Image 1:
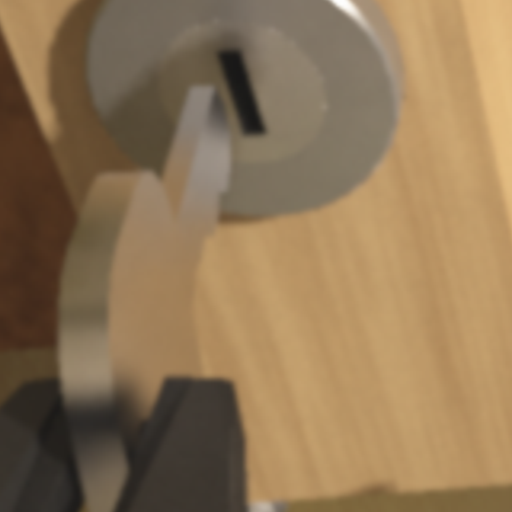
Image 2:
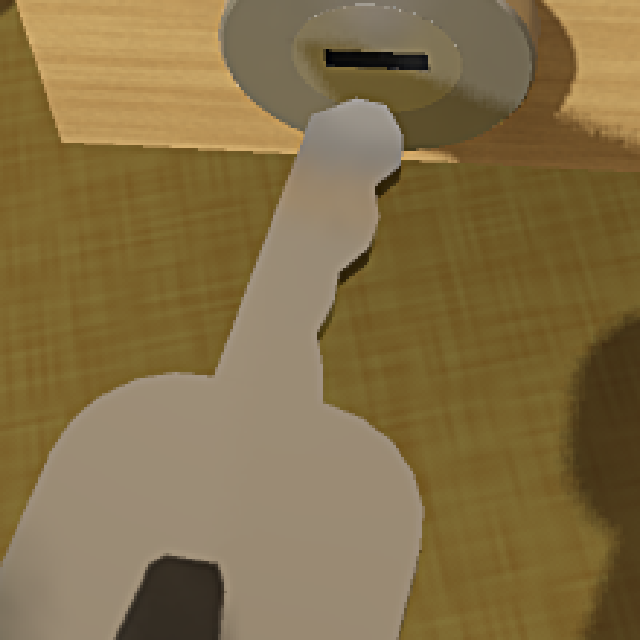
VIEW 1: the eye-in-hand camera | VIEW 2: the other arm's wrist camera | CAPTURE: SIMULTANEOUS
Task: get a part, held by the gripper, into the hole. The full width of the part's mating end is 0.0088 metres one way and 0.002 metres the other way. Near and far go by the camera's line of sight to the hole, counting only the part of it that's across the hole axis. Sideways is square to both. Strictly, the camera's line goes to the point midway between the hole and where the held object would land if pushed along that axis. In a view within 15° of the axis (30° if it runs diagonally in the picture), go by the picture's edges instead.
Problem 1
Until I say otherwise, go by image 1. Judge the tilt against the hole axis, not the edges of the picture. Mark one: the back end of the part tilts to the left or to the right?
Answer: right
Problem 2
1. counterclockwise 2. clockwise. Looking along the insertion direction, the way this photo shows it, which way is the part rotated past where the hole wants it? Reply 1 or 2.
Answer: 2
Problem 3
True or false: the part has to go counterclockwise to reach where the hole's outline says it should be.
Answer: True.
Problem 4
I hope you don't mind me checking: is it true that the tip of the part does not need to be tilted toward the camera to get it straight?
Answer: No
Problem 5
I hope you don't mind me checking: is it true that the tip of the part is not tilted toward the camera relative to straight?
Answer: Yes
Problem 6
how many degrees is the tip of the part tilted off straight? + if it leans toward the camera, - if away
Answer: -10°
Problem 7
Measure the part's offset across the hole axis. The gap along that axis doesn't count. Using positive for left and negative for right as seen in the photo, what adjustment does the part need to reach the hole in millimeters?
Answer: -1.5 mm
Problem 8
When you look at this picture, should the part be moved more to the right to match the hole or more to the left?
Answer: right
